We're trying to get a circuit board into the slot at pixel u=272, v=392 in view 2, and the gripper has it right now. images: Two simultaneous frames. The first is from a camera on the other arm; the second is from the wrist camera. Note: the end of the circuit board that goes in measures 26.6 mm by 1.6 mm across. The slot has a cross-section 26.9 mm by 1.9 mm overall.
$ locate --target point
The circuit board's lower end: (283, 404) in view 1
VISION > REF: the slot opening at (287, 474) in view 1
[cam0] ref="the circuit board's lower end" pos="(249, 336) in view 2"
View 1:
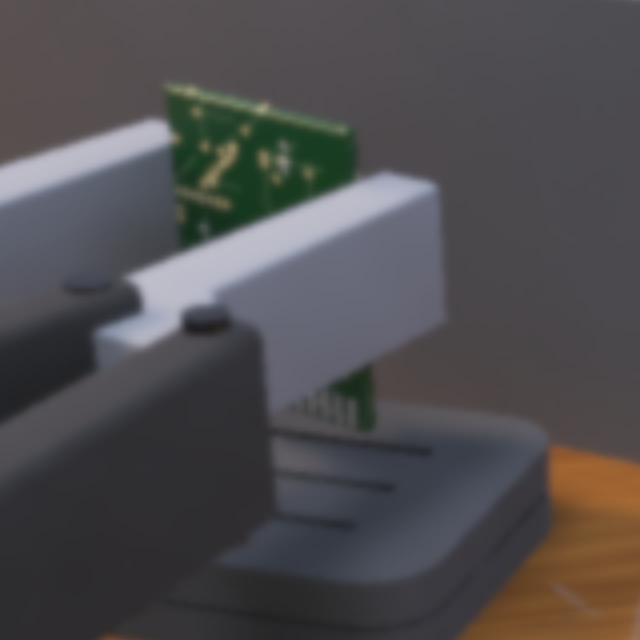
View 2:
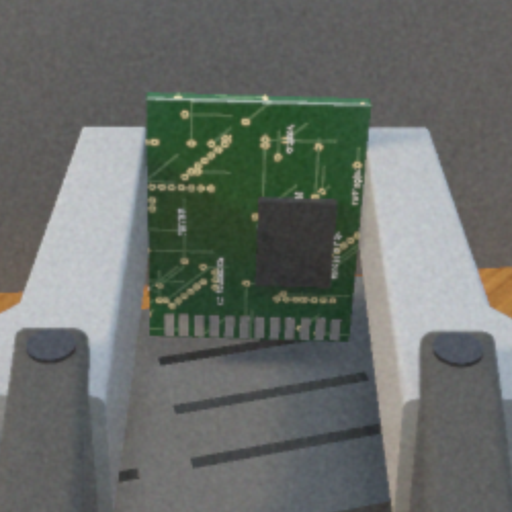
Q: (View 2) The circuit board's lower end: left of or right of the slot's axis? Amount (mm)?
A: Left, 3.2 mm
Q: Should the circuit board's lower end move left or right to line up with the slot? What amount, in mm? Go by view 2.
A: Right, 3.2 mm
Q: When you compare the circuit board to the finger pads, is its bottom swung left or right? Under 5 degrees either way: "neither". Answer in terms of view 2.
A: neither
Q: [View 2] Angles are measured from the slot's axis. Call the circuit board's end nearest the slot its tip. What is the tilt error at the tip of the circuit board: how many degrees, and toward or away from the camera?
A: 2° away from the camera
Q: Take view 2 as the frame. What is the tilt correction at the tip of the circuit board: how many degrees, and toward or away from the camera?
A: 2° toward the camera
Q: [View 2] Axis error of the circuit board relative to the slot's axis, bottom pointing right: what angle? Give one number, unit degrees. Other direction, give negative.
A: -2
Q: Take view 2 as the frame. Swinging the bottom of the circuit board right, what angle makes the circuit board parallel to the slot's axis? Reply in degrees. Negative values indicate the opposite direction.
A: 2
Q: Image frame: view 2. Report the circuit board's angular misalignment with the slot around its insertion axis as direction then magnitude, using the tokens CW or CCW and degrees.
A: CW 15
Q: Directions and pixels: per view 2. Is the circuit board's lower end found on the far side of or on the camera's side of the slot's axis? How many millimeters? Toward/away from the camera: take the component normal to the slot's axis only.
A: Far side, 3.4 mm
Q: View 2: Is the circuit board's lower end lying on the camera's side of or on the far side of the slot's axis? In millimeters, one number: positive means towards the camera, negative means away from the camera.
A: -3.4
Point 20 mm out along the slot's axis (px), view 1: (274, 314)
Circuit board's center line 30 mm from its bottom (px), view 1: (263, 162)
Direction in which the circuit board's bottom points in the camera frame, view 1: [-0.03, 0.91, 0.42]
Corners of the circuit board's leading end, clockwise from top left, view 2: (150, 329), (348, 335), (349, 343), (149, 337)
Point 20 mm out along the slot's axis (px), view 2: (274, 271)
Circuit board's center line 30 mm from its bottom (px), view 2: (256, 145)
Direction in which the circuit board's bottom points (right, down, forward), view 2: [-0.02, 0.84, 0.54]
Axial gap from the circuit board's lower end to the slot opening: 6.9 mm
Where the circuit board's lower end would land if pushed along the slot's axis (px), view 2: (249, 375)
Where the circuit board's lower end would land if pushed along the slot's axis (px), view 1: (287, 457)
